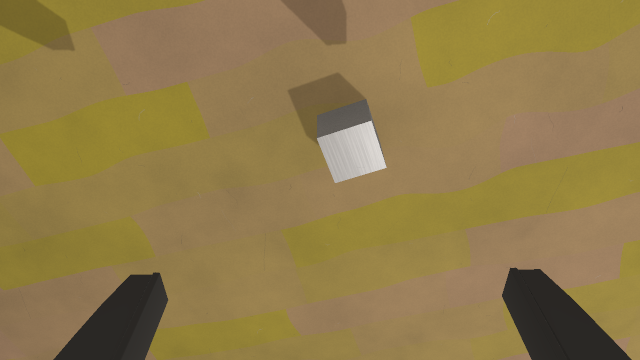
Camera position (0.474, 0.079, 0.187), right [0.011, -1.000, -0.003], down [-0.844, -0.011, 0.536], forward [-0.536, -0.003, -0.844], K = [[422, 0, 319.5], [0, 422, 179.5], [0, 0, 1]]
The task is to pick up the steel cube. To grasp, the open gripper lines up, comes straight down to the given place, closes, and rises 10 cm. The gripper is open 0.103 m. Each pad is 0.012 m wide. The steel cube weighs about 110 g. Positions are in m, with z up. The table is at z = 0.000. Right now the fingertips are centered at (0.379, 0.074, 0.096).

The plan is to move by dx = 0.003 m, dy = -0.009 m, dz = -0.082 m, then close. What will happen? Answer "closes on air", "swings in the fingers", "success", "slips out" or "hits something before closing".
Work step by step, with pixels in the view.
Open fingertips: (238, 149) and (460, 145)
Their height above the table: 0.013 m
Way in: clear.
The fingers overlap it by 0.011 m from their tips.
Width at the pads: 0.028 m
Once gripped, the pads press on it about 5° from head-on.
Weight: about 110 g
Center of mass: (350, 140), 0.003 m horizontally from the middle of where it's gripped
The pads can hold that.
Answer: success
